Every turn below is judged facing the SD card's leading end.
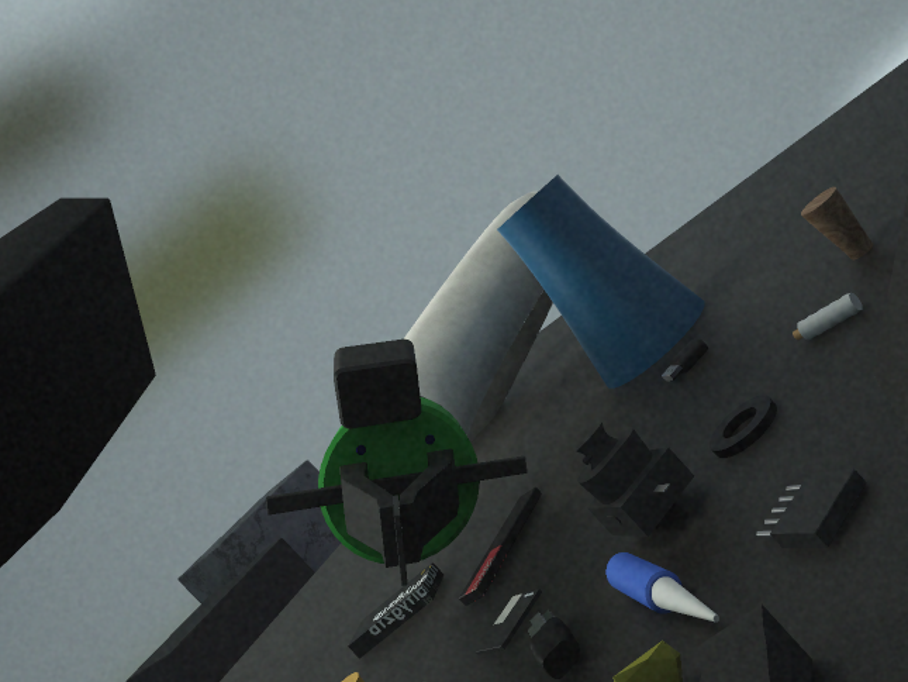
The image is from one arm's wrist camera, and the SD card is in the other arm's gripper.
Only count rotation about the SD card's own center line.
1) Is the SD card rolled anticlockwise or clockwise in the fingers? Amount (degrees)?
0 degrees
